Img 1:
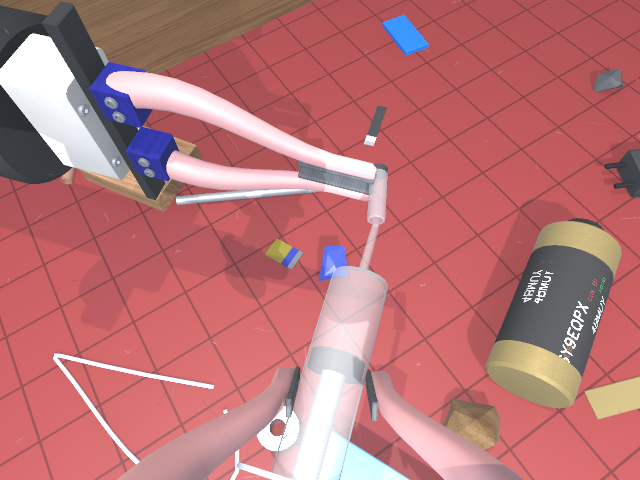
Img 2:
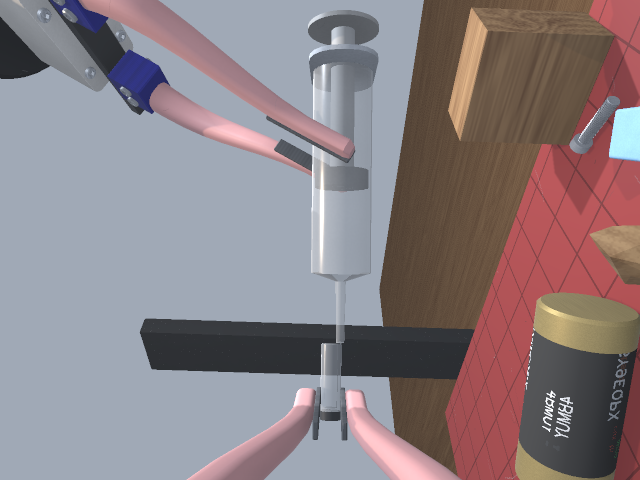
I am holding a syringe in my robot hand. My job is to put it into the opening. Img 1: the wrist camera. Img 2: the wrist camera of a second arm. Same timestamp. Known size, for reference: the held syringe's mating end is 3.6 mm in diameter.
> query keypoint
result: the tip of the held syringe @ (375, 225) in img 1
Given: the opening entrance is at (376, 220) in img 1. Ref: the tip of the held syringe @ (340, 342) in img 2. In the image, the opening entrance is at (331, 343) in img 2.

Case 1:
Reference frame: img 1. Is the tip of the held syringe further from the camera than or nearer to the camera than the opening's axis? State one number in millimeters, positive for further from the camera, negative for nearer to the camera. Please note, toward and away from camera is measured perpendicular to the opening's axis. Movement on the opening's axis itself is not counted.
3.0
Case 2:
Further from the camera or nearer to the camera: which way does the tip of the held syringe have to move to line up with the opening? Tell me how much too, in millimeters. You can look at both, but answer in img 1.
nearer, 3.0 mm
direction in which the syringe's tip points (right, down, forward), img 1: [0.29, -0.84, 0.45]
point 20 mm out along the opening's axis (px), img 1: (373, 267)
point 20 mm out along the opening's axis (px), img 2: (332, 286)
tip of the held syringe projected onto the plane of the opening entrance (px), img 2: (340, 343)
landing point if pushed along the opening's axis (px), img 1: (375, 224)
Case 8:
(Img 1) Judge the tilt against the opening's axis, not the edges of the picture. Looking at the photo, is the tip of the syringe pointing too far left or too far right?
It's pointing too far right.
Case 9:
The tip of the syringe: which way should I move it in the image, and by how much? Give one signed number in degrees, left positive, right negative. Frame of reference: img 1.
10°
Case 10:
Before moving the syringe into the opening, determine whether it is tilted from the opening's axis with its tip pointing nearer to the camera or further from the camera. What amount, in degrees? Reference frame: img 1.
further, 1 degree
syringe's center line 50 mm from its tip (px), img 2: (341, 200)
